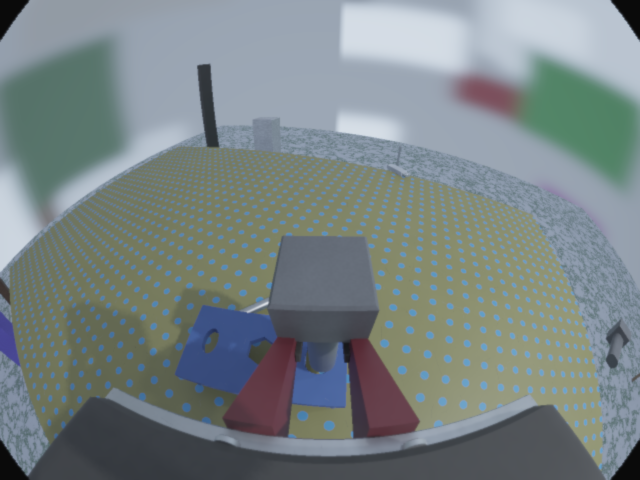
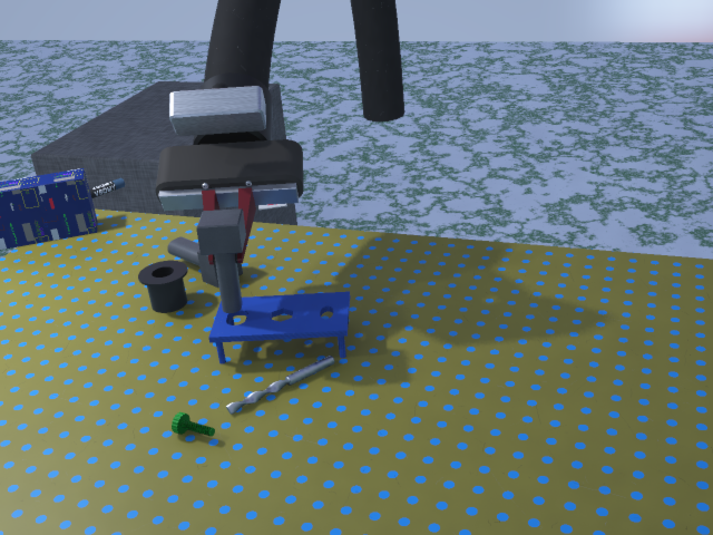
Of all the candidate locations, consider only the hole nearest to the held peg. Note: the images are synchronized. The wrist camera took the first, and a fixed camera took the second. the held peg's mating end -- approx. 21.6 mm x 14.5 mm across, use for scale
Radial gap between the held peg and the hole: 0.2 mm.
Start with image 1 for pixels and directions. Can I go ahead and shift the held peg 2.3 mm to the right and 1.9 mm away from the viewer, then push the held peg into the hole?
Not yet. That move goes the wrong way. Turn the held peg 3° clockwise, as seen from its upper end. Shift the held peg 2.3 mm to the left and 1.9 mm away from the viewer. Then push it straight in.
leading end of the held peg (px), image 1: [322, 354]
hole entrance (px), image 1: [318, 357]
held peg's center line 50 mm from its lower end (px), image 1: [323, 309]
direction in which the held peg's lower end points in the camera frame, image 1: [0.00, 0.75, 0.66]
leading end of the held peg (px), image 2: [232, 306]
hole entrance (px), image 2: [236, 317]
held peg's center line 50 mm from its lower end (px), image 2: [224, 247]
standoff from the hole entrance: 9.0 mm
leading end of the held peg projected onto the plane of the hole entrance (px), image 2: [234, 316]
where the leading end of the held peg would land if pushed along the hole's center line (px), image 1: [321, 360]

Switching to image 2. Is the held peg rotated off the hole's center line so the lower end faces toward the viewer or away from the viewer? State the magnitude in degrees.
toward, 2°
